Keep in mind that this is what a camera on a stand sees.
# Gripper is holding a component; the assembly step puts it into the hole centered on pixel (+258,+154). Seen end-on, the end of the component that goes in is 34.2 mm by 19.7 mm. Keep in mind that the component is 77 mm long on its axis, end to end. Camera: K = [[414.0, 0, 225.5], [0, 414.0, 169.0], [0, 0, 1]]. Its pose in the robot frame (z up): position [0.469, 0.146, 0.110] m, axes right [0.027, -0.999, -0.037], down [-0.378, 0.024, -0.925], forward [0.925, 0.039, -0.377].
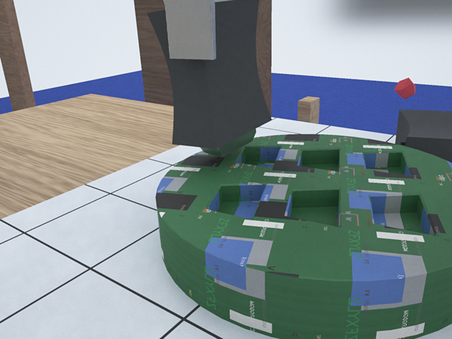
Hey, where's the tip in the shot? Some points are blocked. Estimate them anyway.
(226, 147)

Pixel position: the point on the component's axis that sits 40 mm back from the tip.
(216, 77)

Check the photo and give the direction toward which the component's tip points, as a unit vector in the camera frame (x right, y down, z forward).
[0.14, 0.93, 0.35]

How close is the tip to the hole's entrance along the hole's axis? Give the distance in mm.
5 mm

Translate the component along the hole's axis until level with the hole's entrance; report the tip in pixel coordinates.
(226, 155)

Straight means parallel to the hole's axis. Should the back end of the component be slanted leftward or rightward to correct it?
It should be slanted rightward.

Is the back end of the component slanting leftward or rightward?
It slants leftward.

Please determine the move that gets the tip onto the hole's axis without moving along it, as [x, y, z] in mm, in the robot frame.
[0.1, -18.4, 0.0]

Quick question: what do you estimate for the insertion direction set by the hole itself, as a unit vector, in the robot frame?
[0.00, 0.00, -1.00]

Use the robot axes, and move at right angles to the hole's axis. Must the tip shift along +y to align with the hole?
no

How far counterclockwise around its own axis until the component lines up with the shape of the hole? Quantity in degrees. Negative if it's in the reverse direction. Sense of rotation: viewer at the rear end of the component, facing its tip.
23.5
